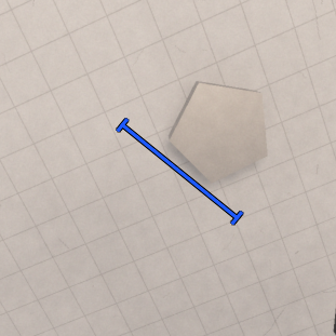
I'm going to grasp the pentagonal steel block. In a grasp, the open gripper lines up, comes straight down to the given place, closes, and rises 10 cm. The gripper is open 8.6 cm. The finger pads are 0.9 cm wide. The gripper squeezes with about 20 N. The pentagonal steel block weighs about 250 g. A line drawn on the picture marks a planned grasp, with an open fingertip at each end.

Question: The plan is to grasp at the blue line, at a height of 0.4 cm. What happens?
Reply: The fingers miss it, and close on air.
